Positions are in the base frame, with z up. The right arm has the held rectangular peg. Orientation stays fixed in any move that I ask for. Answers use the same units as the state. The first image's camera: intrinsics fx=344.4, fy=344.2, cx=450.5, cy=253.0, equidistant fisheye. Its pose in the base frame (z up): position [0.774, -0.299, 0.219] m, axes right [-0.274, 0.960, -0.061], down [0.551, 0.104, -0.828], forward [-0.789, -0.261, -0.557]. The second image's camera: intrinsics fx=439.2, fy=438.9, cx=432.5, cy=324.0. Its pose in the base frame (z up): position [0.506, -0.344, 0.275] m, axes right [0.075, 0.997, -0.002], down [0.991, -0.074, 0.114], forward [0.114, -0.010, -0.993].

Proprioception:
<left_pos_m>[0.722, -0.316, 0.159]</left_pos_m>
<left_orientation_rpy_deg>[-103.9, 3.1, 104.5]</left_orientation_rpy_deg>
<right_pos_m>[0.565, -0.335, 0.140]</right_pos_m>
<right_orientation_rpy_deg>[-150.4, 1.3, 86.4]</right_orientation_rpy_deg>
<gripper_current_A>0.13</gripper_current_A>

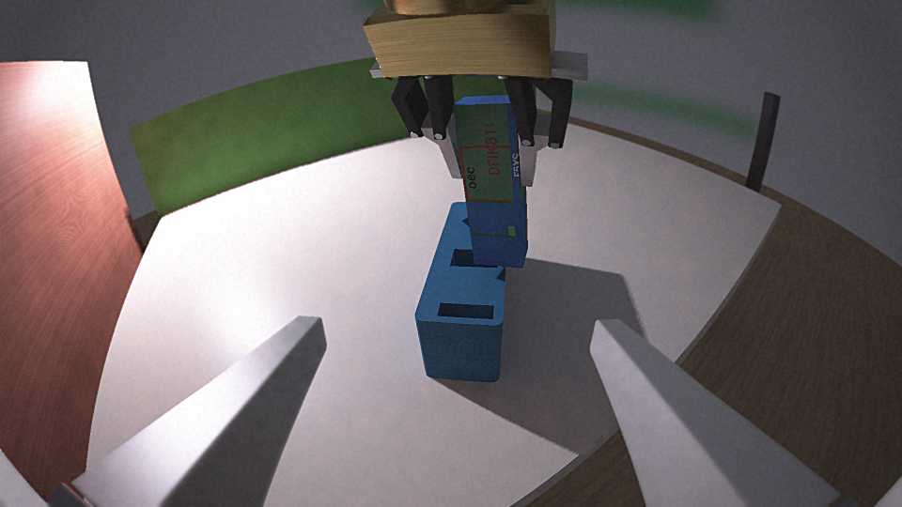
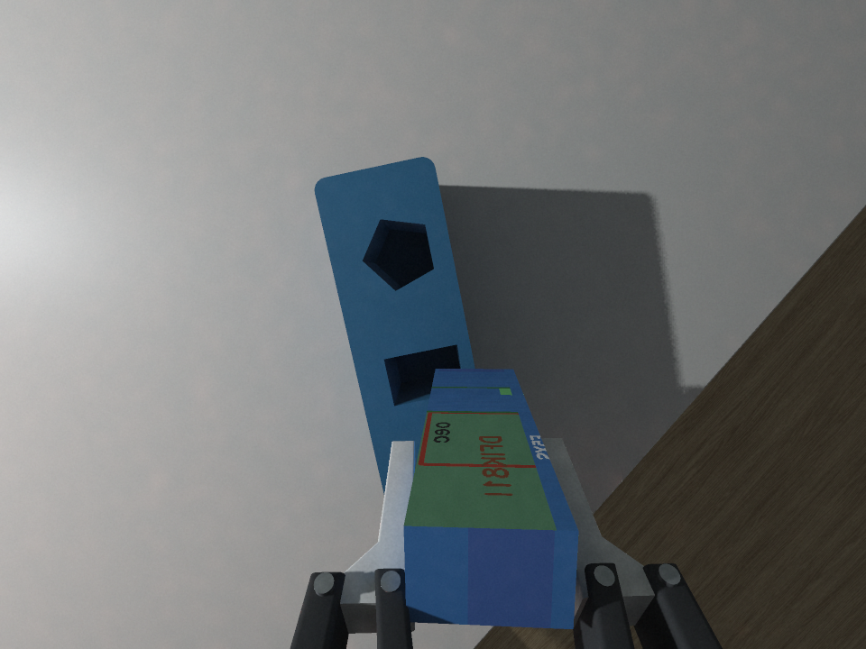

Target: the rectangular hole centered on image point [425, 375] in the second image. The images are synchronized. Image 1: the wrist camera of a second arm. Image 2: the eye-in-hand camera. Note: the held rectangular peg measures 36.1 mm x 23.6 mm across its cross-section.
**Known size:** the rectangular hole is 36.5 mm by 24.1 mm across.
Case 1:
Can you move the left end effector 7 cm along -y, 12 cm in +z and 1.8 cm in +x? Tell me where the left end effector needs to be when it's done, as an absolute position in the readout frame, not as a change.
[0.740, -0.386, 0.279]
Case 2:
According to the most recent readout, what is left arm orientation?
[-103.9, 3.1, 104.5]
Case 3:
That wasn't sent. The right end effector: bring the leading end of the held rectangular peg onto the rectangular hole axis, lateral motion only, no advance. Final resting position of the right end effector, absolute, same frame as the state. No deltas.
[0.557, -0.358, 0.140]
